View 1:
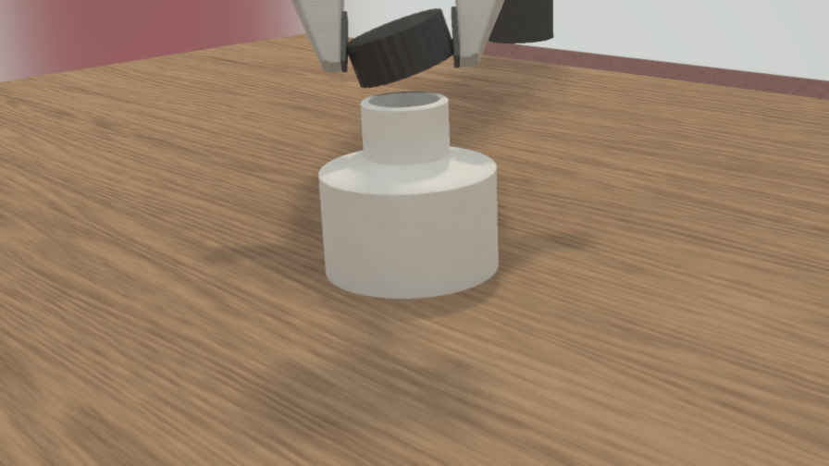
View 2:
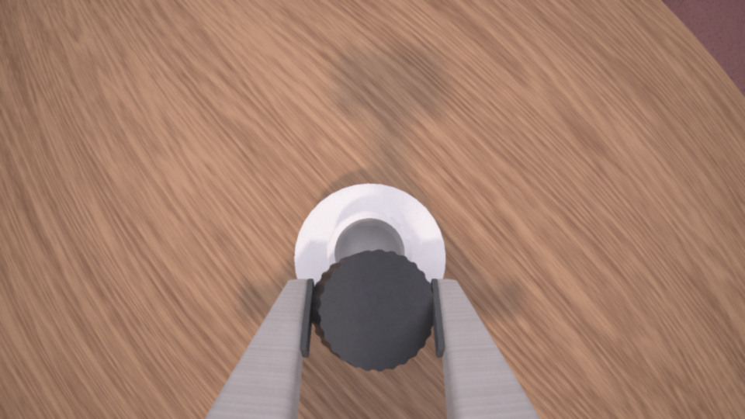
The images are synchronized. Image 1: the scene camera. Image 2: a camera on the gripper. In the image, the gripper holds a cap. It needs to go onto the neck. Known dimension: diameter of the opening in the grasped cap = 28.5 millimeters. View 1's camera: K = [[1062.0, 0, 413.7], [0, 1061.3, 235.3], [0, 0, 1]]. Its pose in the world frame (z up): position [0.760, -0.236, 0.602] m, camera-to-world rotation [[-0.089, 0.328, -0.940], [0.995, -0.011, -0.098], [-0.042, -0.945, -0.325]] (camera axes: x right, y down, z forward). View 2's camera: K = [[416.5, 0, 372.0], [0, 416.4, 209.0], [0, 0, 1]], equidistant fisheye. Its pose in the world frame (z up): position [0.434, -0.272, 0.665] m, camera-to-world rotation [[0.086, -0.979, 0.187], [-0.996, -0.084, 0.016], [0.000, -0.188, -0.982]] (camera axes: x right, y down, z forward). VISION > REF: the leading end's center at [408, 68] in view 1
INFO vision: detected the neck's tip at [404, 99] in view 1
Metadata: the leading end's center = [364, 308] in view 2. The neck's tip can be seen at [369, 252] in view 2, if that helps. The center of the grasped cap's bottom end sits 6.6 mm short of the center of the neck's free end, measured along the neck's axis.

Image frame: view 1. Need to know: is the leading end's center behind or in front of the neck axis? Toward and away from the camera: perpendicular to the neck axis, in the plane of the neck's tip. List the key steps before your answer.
Leading end at [408, 68], neck at [404, 99]
Gap along the axis ≈ 6.6 mm
Pushed straight on, it lands at [408, 88]
Its miss has a component of 10.8 px away from the viewer
Scale that way ≈ 0.64 px/mm
Offset = 10.8 / 0.64 = 16.9 mm
=> Behind
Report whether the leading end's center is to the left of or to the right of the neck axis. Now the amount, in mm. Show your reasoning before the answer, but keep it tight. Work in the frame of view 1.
Leading end at [408, 68], neck at [404, 99]
Gap along the axis ≈ 6.6 mm
Pushed straight on, it lands at [408, 88]
Its miss has a component of 5.2 px to the right
Scale that way ≈ 3.23 px/mm
Offset = 5.2 / 3.23 = 1.6 mm
=> Right, 1.6 mm
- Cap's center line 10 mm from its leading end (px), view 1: [396, 38]
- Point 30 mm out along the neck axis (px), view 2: [368, 242]
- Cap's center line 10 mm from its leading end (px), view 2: [375, 310]
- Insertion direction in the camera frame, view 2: [0.00, 0.19, 0.98]
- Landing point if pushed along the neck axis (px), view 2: [365, 307]
